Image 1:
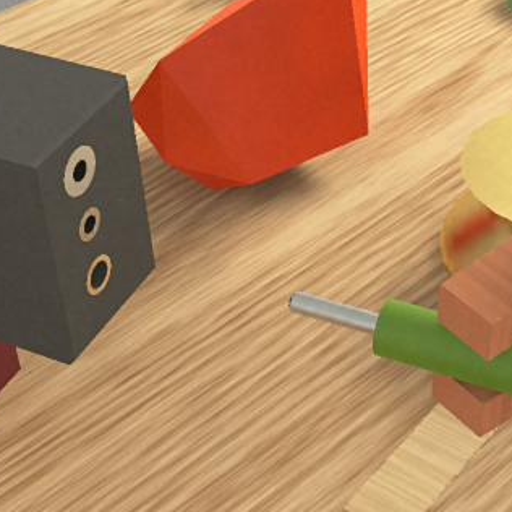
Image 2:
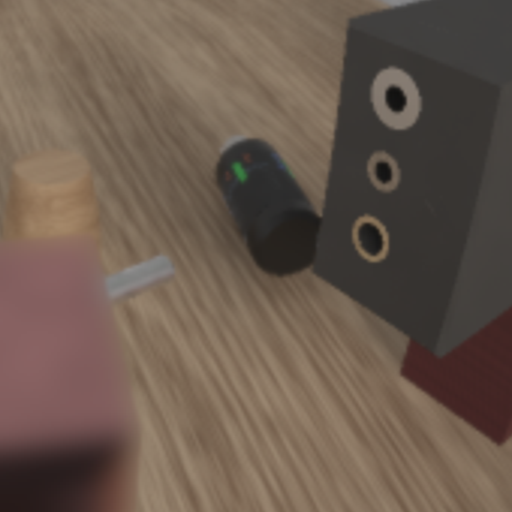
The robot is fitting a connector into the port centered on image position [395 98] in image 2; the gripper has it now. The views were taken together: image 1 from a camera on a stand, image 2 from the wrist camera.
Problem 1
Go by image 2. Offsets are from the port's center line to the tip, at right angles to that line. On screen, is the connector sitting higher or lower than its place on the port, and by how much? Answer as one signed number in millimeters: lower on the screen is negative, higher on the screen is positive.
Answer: -10.9 mm
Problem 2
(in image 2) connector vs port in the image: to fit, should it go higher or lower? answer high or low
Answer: high
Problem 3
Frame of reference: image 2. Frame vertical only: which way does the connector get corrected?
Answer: Toward the top
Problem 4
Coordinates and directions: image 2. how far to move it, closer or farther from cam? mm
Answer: closer, 11.0 mm
